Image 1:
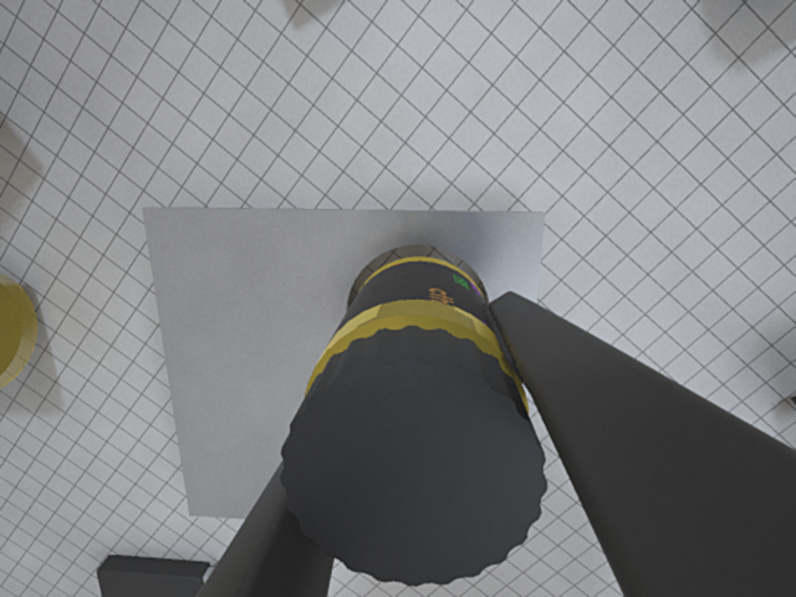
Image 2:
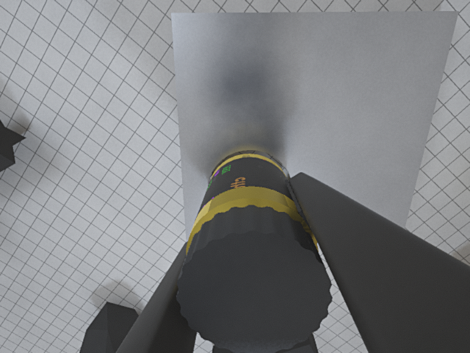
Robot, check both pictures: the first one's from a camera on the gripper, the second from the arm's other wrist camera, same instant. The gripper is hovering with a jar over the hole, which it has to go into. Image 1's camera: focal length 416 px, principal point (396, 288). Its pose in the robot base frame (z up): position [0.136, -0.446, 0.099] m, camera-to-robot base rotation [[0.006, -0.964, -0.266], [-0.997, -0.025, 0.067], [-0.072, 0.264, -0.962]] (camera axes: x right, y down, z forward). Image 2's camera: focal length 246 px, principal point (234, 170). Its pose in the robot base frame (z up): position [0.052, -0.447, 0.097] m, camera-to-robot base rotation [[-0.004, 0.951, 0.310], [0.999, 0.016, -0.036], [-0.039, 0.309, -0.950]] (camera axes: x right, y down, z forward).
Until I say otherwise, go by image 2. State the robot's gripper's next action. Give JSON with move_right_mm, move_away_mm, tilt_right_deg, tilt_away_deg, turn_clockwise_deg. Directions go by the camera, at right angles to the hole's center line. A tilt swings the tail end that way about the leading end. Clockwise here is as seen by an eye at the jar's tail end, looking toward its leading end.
{"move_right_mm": 0.6, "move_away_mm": 0.9, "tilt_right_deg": 0, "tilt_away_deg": 0, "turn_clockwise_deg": 0}
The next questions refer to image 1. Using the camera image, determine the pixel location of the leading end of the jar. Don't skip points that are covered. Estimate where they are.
(419, 321)
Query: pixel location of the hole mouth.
(417, 316)
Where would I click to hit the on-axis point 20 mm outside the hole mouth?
(415, 344)
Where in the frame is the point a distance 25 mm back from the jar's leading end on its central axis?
(417, 360)
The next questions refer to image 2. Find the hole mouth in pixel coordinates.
(249, 191)
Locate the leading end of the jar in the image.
(248, 191)
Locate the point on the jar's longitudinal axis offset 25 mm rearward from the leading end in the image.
(249, 217)
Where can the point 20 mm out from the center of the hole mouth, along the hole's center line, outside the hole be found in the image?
(250, 210)
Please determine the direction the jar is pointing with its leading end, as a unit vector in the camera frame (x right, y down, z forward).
[0.04, -0.31, 0.95]
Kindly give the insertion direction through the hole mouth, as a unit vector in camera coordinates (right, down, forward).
[0.04, -0.31, 0.95]
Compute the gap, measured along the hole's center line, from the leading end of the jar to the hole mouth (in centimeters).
0.19
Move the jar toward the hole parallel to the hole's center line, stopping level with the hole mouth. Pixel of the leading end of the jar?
(248, 189)
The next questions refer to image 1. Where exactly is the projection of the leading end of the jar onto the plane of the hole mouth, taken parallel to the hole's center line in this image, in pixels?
(419, 318)
